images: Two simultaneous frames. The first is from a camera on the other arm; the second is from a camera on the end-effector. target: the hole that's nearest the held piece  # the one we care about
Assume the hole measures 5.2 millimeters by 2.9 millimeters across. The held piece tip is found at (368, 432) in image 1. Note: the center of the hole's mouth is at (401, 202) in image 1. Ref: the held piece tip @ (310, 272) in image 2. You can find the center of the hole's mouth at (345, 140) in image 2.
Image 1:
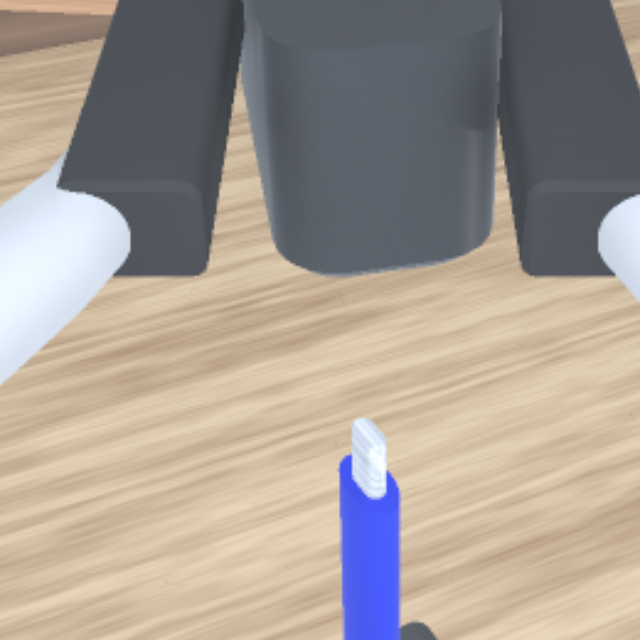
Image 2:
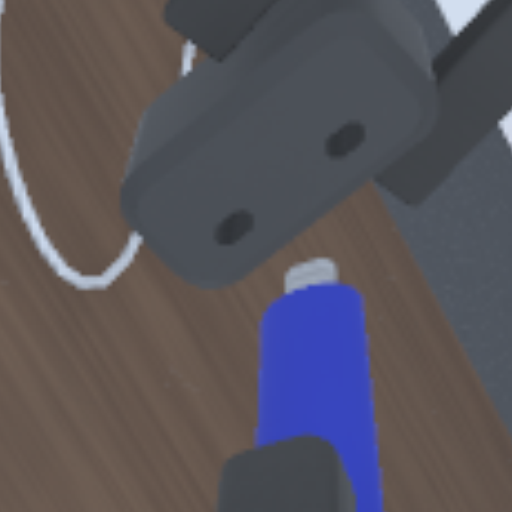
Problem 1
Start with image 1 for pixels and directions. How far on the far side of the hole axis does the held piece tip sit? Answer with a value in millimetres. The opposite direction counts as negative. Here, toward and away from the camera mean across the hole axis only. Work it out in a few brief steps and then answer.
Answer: Image 1: tip at (368, 432), hole at (401, 202)
Image 2: tip at (310, 272), hole at (345, 140)
Let g be the gap along the axis, d the offset away from image 1's camera, and s the offset to the right in image 1
s ≈ -3.4 mm
In image 1 it looks 23.0 mm out along the axis: 0.81 g - 0.59 d - 0.01 s = 23.0
In image 2 it looks 11.4 mm out along the axis: 0.4 g + 0.68 d + 0.62 s = 11.4
Solving: g = 30.0 mm, d = 2.2 mm
Final answer: 2.2

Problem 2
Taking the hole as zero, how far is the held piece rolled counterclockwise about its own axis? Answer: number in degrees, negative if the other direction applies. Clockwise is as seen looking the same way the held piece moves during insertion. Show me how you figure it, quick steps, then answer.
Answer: Across its tip, its midline runs from (359, 436) to (377, 427)
Matched to the hole, that would run from (357, 433) to (379, 430)
So it's rolled about 22° clockwise
Final answer: -22

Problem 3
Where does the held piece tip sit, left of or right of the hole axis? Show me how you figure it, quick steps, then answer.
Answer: Tip at (368, 432), hole at (401, 202)
Gap along the axis ≈ 29.8 mm
Pushed straight in, it lands at (363, 188)
Its miss has a component of 38.1 px left
Scale that way ≈ 11.38 px/mm
Offset = 38.1 / 11.38 = 3.3 mm
Final answer: Left

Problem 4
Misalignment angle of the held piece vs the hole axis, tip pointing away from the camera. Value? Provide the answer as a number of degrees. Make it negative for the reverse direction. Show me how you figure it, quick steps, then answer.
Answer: Tip at (368, 432)
30 mm back along its center line: (370, 629)
If it were straight, that would be at (372, 624)
The difference has a component of 5.5 px toward the camera
At about 8.03 px/mm, that's 5.5 / 8.03 = 0.7 mm
Its tail end leans asin(0.7 / 30) = 1° that way, so its tip points away from the camera
Final answer: 1

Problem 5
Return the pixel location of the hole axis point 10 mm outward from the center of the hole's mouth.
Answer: (402, 291)

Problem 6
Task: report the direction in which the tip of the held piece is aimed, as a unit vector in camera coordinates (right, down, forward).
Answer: [-0.01, -0.89, -0.46]

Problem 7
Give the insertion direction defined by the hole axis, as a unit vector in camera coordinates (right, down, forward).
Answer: [-0.02, -0.88, -0.48]

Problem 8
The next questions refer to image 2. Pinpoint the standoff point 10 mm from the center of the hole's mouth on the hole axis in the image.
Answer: (348, 180)

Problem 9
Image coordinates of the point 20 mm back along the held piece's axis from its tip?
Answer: (314, 400)

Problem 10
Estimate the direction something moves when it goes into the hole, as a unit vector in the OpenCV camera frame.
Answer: [0.01, -0.28, 0.96]

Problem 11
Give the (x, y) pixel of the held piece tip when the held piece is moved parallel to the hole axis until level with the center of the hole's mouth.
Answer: (309, 136)
